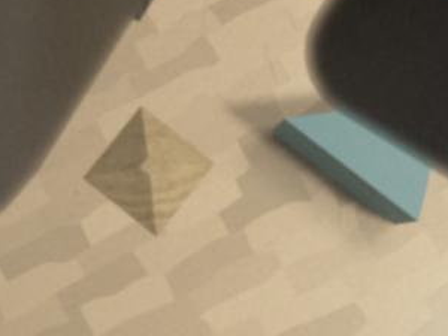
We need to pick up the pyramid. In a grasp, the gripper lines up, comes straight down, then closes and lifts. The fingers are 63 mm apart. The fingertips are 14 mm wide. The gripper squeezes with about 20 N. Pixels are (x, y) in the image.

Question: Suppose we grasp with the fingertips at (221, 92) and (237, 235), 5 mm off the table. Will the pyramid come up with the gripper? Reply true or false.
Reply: false
